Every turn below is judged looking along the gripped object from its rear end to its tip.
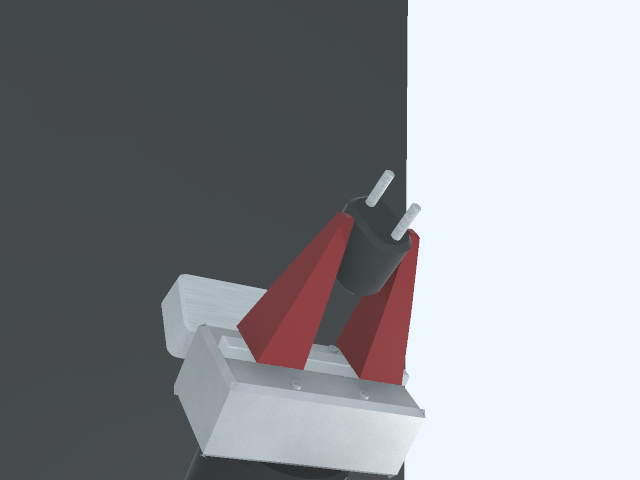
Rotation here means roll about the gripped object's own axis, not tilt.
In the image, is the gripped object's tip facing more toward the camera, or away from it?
Toward
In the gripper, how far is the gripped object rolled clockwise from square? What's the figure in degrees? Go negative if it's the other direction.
23
